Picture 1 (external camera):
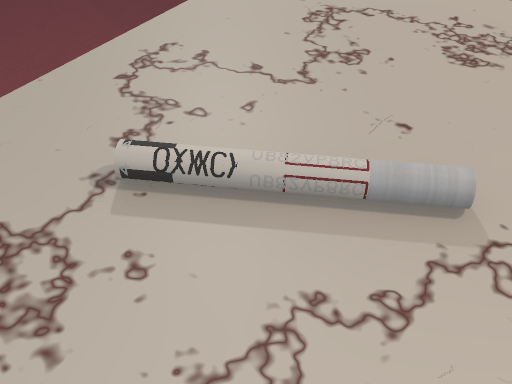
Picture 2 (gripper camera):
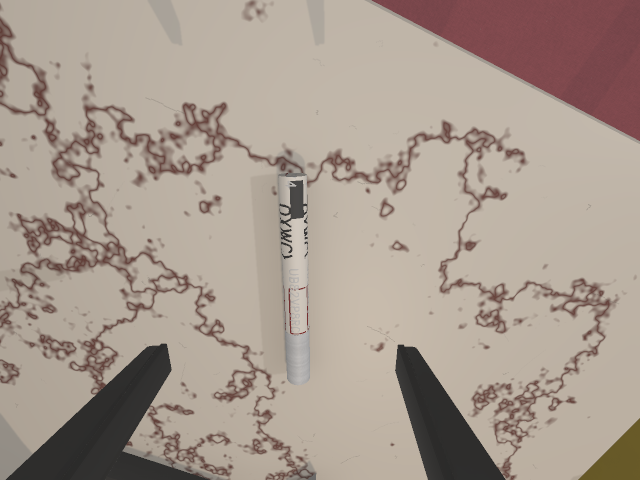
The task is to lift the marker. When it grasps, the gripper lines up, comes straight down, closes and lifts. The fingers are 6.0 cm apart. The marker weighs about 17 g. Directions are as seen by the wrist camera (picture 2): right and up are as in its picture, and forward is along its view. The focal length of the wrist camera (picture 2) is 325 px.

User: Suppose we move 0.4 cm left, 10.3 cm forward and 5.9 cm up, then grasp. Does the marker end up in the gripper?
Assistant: Yes

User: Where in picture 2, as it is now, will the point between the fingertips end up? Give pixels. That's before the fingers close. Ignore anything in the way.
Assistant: (296, 192)

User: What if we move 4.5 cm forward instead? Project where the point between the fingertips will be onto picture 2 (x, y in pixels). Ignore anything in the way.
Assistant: (295, 317)

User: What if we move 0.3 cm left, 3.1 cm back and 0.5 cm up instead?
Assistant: (243, 395)

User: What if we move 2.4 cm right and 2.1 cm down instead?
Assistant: (372, 435)

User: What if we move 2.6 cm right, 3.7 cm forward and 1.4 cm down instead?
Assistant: (362, 358)

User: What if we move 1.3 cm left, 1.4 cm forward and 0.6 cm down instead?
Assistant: (245, 361)

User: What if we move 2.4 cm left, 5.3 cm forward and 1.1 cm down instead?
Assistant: (241, 337)

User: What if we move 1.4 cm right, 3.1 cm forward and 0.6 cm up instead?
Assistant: (331, 309)
